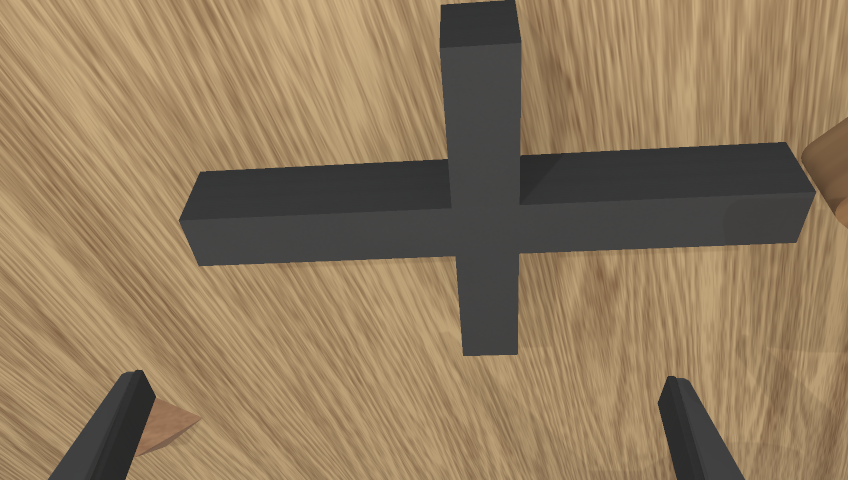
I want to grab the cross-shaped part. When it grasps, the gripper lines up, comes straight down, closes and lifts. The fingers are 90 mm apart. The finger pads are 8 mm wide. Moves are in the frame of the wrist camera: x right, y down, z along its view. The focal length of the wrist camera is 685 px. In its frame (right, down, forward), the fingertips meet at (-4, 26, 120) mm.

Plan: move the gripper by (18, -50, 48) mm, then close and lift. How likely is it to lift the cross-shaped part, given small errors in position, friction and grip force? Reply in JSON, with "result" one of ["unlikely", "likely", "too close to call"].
{"result": "too close to call"}

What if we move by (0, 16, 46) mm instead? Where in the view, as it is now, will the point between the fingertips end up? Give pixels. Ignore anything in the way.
(408, 413)

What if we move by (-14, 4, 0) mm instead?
(321, 406)

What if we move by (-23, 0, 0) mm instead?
(273, 385)

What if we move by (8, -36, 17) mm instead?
(442, 186)
